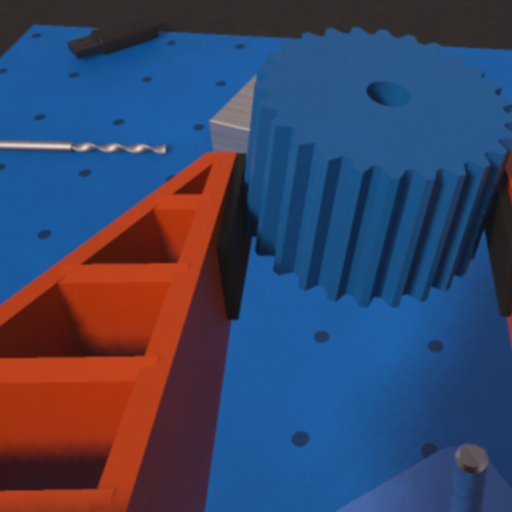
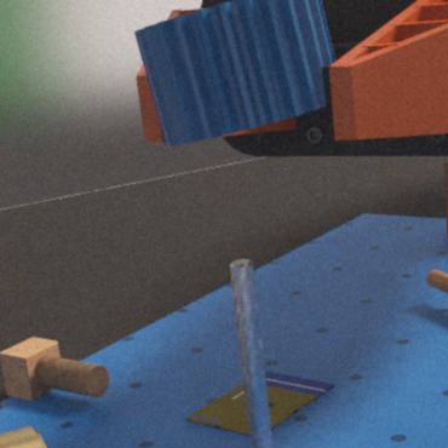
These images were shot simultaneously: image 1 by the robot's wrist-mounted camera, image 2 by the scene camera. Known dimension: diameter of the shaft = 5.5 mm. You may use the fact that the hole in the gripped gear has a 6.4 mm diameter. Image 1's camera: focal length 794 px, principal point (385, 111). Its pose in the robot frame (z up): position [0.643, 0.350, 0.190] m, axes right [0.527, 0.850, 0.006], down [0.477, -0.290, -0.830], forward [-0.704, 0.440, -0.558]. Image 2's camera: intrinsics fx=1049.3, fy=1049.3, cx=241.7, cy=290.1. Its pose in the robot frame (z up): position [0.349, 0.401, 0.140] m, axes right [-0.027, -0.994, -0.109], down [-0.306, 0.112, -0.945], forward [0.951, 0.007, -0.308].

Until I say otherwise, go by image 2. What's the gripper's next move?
Tilt the gripped gear's back end 8.6 deg right and 5.5 deg closer to the camera, pivoting on its bottom. Move the gripped gear 6 mm left and 25 mm farther from the camera. Then push it straight on.
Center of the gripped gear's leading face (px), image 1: (361, 215)
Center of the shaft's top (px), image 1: (472, 455)
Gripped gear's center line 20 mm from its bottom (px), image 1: (384, 111)
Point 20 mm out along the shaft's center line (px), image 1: (480, 376)
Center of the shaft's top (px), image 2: (241, 261)
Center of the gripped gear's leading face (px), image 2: (254, 121)
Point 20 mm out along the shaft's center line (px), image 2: (231, 178)
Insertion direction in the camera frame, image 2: [0.11, 0.95, 0.31]
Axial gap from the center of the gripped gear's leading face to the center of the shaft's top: 36 mm
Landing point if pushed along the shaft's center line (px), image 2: (272, 290)
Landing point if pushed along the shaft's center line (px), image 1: (363, 366)
